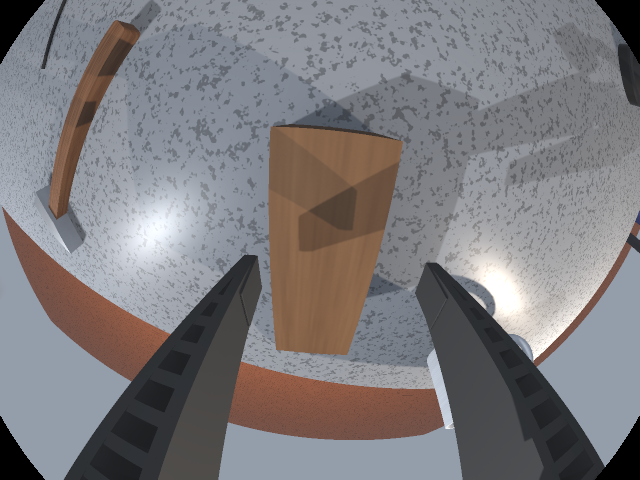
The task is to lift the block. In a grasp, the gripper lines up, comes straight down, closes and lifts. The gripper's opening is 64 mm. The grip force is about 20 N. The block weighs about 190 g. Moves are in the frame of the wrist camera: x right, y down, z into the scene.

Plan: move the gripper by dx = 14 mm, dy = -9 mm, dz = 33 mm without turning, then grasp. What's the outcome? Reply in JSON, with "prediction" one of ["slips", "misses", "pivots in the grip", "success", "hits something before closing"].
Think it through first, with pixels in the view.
Open fingertips: [302, 246] and [418, 251]
Their height above the table: 32 mm
Way in: a finger hits the block at [297, 280].
Answer: {"prediction": "hits something before closing"}
